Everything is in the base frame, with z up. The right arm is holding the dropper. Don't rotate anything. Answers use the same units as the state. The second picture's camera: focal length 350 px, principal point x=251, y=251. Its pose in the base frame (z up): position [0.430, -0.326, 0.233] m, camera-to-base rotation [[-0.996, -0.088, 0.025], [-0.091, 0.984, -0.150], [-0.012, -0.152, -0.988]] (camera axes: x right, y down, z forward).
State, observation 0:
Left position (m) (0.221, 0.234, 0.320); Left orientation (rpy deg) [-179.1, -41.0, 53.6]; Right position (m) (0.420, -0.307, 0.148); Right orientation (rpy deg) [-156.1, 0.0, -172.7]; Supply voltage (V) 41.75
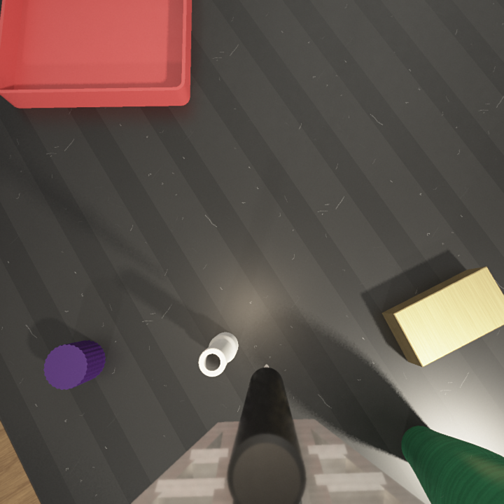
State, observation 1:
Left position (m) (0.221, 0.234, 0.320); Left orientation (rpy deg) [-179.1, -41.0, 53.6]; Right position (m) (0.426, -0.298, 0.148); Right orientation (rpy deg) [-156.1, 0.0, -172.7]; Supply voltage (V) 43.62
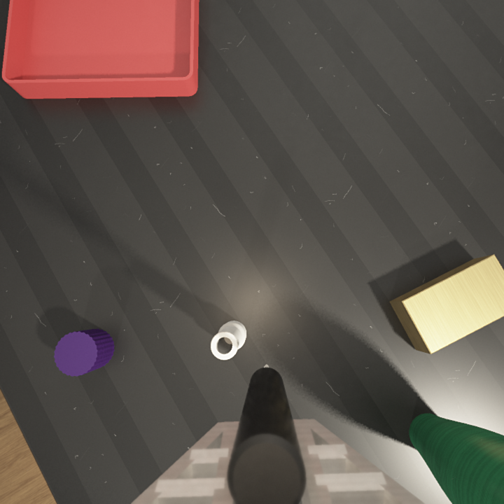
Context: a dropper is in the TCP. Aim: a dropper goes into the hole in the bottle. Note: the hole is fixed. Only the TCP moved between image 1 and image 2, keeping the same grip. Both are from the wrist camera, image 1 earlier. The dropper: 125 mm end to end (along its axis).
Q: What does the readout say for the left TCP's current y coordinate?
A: 0.234 m
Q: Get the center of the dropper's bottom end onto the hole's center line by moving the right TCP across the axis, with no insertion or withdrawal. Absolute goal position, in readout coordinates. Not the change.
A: (0.449, -0.306, 0.148)
